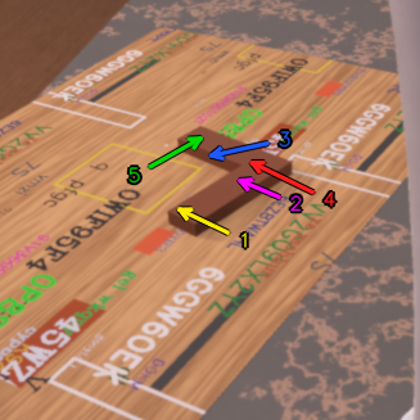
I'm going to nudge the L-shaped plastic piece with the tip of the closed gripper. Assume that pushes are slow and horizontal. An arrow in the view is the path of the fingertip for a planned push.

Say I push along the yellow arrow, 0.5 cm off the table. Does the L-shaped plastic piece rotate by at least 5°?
Yes.
